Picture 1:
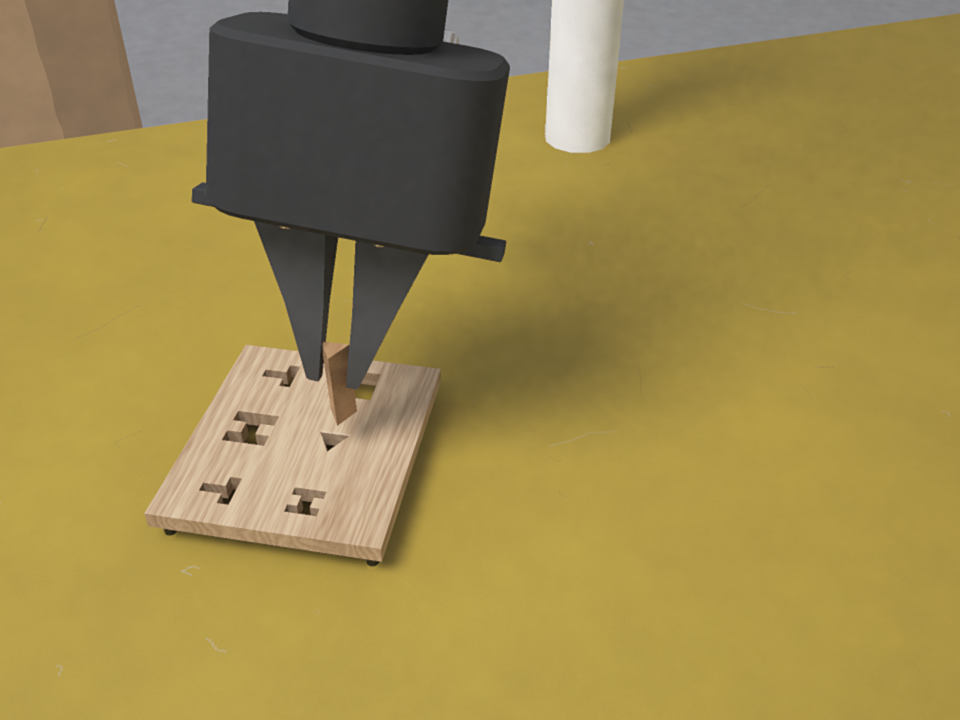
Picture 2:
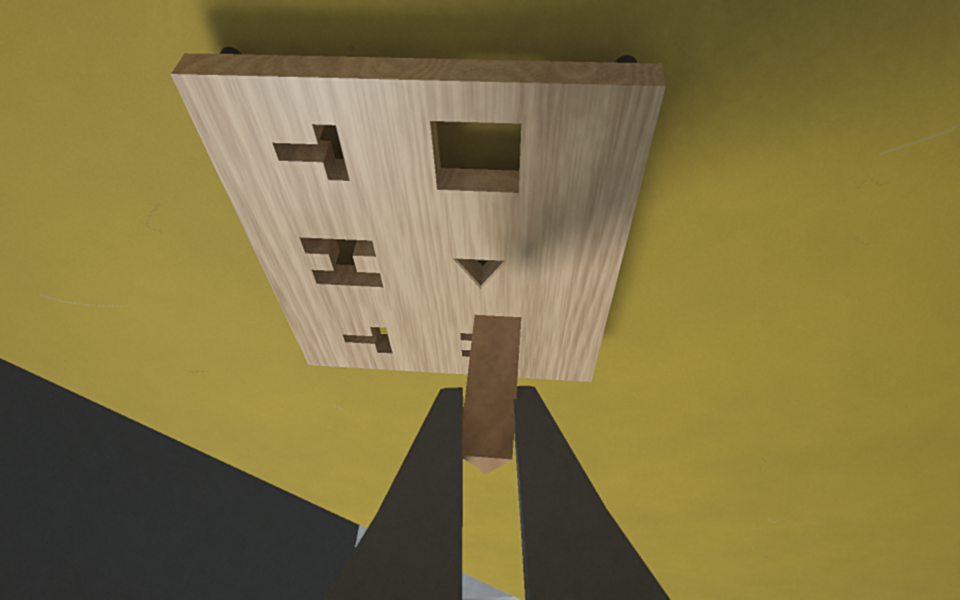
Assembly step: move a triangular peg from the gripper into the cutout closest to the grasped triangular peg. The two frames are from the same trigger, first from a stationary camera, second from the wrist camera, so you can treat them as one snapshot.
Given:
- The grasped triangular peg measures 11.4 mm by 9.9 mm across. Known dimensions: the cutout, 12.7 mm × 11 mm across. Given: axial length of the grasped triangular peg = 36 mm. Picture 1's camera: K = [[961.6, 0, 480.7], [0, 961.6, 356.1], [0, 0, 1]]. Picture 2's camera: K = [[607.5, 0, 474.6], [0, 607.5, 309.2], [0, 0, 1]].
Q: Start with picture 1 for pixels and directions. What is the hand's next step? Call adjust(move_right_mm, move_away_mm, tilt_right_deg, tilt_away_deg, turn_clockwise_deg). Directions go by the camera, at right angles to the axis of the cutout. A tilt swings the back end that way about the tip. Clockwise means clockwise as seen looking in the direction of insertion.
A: adjust(-4.8, 3.3, 1, 1, 1)
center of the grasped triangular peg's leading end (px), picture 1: [341, 415]
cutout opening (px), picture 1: [332, 439]
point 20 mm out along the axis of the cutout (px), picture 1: [328, 404]
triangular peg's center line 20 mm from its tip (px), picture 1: [336, 379]
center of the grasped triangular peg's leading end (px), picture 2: [498, 323]
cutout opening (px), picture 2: [480, 269]
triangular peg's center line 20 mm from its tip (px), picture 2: [491, 395]
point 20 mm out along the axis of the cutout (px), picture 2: [473, 332]
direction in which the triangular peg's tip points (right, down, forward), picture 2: [0.10, -0.82, 0.57]
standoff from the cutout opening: 15.9 mm
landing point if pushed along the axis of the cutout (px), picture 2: [501, 274]
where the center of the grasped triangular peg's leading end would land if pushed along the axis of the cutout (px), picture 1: [344, 442]
